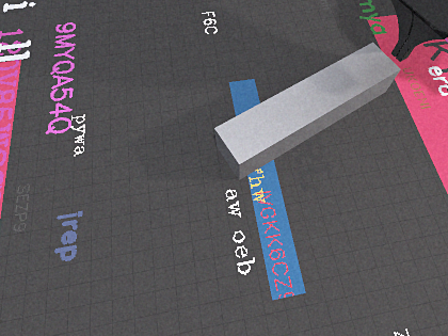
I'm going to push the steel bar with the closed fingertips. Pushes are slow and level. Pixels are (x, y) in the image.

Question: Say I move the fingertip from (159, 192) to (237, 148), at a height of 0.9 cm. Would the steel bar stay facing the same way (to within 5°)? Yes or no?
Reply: Yes
